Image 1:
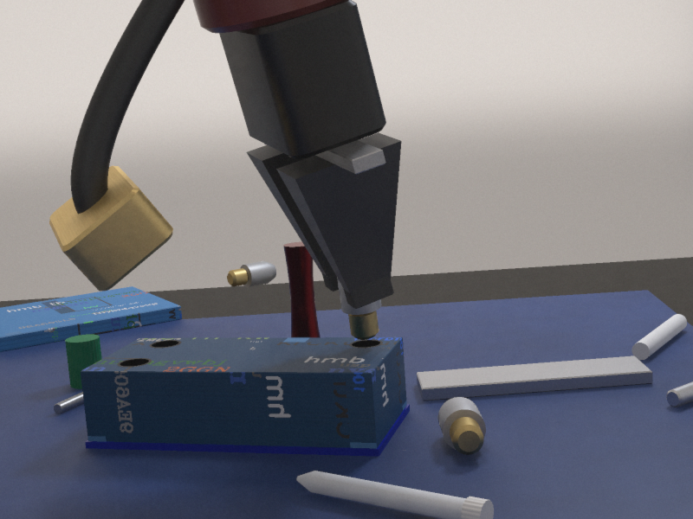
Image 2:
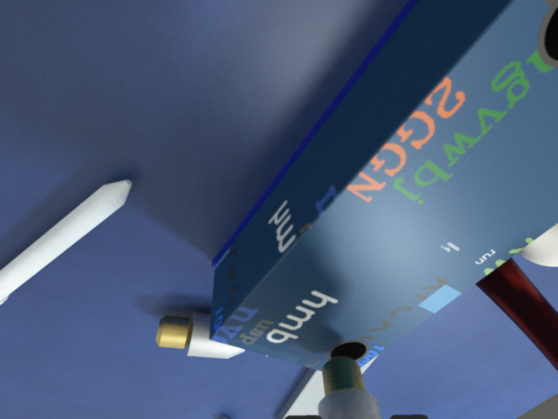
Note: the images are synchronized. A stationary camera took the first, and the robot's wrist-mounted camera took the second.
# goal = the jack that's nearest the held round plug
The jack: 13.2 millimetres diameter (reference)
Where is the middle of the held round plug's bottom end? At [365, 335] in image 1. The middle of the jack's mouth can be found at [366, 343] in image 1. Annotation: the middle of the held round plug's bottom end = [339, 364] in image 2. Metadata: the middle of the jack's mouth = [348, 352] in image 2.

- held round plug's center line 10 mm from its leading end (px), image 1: [362, 315]
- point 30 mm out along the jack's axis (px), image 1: [361, 279]
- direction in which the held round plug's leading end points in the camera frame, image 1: [0.13, 0.94, 0.30]
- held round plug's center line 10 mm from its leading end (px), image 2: [345, 393]
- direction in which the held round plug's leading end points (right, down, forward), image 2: [0.00, -0.48, 0.88]
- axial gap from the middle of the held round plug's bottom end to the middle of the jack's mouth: 5 mm
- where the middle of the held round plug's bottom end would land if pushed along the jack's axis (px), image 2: [336, 351]
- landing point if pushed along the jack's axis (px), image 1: [366, 346]
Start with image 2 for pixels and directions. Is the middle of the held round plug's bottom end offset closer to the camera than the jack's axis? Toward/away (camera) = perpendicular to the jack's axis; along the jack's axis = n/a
yes
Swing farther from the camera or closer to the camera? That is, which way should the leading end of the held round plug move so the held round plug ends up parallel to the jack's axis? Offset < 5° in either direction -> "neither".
closer
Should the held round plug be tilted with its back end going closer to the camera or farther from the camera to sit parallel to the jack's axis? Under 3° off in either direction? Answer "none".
farther
